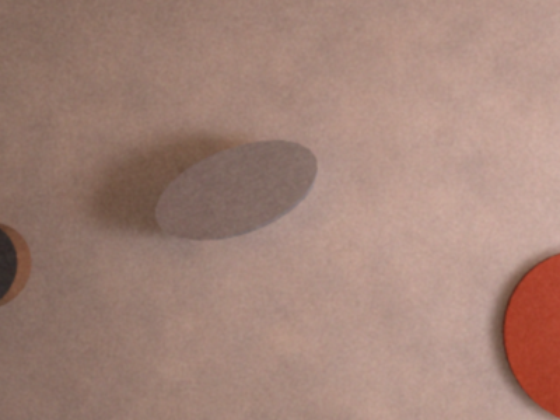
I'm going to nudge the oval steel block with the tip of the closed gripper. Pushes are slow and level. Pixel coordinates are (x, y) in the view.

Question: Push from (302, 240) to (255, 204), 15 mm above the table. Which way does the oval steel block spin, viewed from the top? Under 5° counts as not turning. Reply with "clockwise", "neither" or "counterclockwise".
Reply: neither
